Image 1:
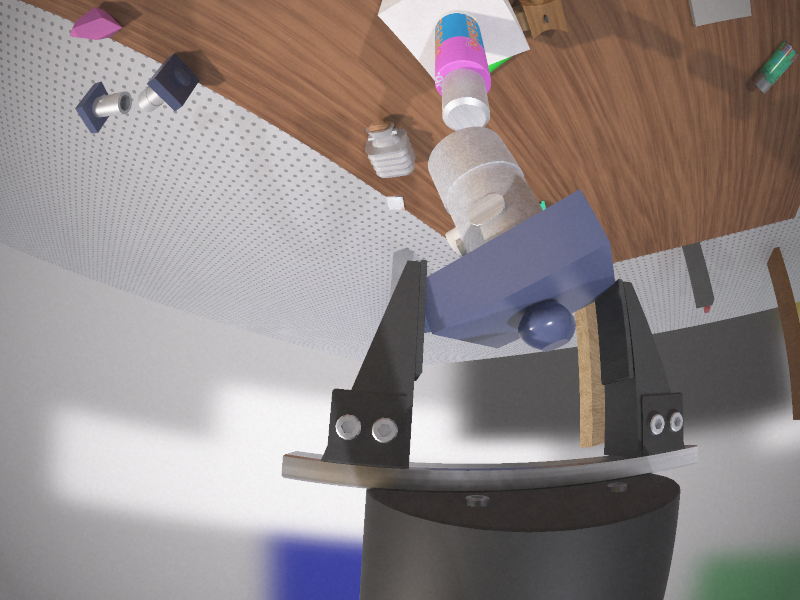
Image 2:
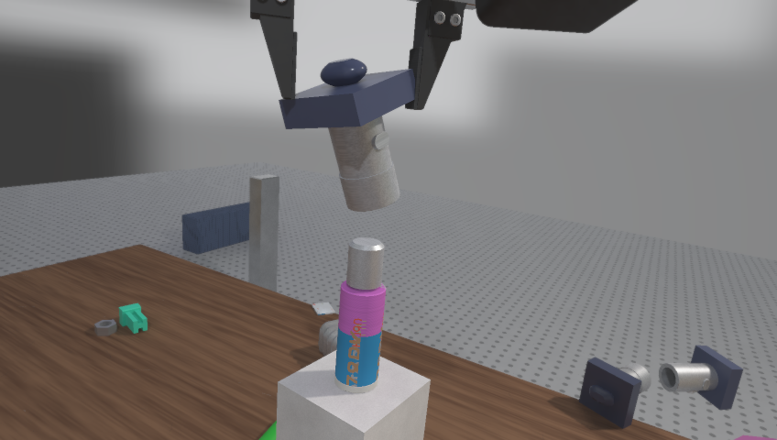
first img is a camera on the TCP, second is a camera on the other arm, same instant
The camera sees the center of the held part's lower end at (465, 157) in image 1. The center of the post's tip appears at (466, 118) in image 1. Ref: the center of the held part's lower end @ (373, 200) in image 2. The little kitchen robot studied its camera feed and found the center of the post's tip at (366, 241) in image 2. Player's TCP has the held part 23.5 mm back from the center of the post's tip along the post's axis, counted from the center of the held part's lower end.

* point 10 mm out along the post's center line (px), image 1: (467, 134)
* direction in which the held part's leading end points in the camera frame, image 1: [-0.26, -0.88, 0.40]
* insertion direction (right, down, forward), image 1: [0.06, -0.94, 0.35]
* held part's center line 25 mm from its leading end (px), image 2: (363, 155)
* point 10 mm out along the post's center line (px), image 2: (368, 224)
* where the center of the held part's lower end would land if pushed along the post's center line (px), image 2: (370, 242)
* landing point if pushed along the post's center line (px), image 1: (463, 116)
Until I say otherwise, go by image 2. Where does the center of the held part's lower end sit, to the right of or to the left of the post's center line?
right
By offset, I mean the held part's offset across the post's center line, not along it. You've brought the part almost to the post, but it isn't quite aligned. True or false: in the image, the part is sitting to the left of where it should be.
False
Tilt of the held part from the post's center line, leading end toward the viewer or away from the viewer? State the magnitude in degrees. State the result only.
away, 10°
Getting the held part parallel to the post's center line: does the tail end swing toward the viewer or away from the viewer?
away
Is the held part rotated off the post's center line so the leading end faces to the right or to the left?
right
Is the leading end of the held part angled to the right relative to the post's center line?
yes
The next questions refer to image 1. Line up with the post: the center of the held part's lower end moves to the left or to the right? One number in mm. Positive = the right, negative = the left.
1
